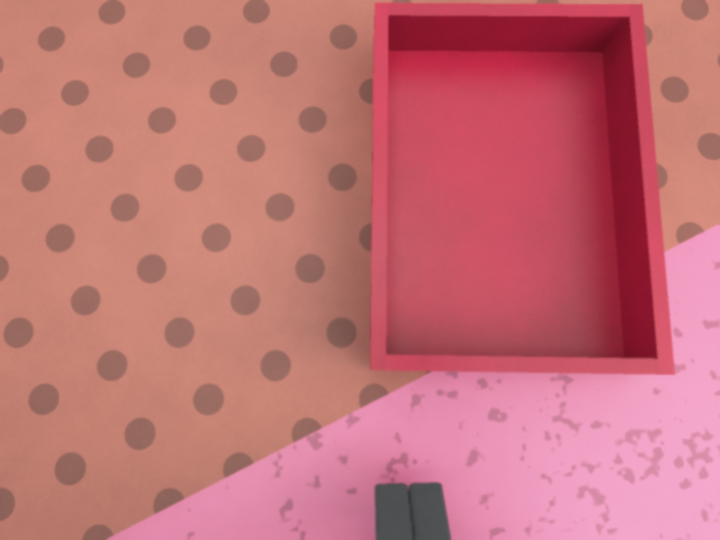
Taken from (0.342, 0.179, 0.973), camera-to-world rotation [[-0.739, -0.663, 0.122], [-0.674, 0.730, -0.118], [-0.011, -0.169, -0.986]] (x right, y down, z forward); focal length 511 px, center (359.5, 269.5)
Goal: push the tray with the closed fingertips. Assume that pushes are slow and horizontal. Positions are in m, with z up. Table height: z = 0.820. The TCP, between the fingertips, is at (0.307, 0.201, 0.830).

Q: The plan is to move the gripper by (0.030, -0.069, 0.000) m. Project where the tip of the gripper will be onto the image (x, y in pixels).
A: (488, 242)

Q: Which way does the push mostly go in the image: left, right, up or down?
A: up

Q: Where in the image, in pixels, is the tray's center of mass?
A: (501, 192)

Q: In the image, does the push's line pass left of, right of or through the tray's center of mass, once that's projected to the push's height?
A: Through it

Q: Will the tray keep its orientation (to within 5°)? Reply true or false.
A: true

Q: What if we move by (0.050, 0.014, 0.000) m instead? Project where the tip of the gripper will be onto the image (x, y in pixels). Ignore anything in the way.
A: (236, 418)
